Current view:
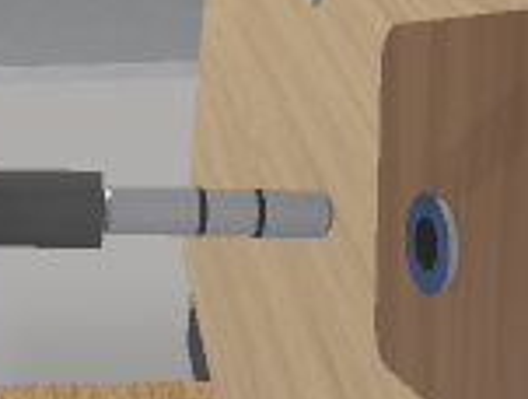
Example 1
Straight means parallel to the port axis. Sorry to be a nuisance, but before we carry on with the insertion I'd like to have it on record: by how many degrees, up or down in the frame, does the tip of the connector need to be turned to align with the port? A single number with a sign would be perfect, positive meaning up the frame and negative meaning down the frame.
+3°

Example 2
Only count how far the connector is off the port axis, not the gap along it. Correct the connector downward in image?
Yes

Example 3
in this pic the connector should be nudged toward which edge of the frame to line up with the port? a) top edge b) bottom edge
b

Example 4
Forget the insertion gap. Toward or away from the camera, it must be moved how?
Toward the camera

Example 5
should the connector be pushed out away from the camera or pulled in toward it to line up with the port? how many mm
pulled in toward the camera, 8.7 mm

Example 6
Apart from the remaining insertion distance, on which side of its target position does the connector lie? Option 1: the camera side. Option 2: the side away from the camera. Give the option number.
2
